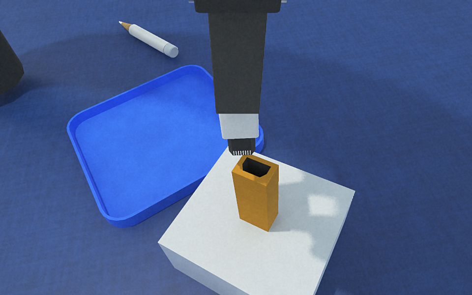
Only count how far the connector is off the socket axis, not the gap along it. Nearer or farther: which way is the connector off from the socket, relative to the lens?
Farther
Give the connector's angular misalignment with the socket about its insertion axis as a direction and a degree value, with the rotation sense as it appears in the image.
anticlockwise 29.7 deg
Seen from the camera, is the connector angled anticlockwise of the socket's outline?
Yes
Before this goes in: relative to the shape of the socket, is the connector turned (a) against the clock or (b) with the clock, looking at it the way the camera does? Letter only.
a
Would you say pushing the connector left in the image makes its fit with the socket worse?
Yes
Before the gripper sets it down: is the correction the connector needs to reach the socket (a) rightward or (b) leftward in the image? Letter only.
a
